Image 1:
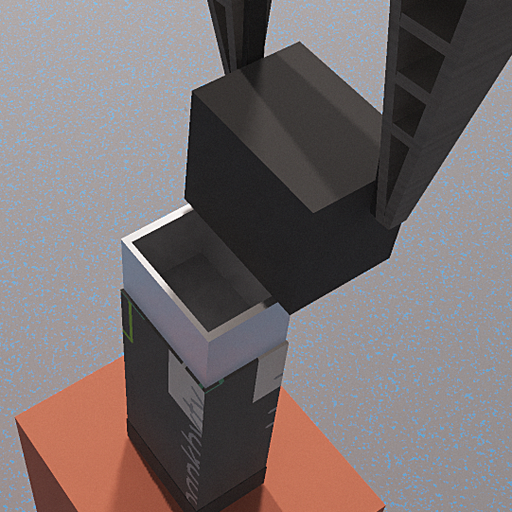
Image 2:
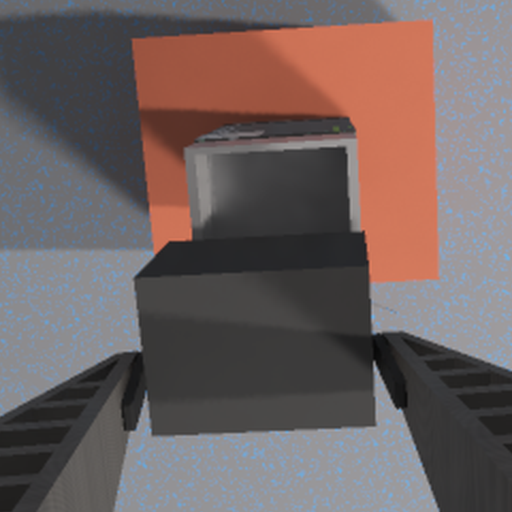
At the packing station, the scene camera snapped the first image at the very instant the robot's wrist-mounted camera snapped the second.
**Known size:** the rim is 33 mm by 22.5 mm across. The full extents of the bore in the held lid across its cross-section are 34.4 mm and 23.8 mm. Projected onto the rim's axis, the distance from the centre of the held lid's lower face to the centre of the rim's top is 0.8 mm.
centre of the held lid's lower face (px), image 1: (284, 228)
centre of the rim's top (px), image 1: (205, 265)
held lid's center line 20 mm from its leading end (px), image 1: (296, 166)
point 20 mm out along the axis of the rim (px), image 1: (209, 204)
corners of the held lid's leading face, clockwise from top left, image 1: (184, 199), (280, 151), (389, 258), (289, 316)
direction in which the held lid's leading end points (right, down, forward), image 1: [-0.02, 0.60, 0.80]
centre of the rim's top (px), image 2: (274, 202)
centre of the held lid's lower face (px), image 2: (271, 304)
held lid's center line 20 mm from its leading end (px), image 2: (263, 332)
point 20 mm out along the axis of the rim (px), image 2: (268, 216)
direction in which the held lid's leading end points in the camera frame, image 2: [0.03, -0.29, 0.96]
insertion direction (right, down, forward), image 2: [0.01, -0.27, 0.96]
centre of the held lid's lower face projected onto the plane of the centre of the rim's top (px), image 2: (271, 303)
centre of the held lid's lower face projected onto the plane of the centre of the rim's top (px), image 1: (284, 230)
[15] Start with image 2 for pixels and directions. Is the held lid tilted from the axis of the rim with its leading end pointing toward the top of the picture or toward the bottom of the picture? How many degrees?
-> 1° up
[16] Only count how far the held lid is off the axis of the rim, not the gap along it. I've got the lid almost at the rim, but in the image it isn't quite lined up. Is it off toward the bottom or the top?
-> bottom
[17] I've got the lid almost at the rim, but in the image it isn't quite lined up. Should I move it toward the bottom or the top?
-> top
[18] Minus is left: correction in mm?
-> 0.7 mm
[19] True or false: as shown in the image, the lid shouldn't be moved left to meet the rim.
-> True
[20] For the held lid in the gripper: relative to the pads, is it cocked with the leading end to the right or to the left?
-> right
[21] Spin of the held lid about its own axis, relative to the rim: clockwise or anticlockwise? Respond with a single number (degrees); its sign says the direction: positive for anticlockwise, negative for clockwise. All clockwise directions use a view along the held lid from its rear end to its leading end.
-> 0
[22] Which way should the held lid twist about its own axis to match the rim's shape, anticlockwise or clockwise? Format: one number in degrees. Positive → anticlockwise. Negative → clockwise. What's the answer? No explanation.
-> 0
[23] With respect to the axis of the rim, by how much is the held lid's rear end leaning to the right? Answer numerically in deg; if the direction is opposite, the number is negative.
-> -1
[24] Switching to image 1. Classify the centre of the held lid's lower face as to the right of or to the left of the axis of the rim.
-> right
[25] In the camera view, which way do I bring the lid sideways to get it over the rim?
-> To the left
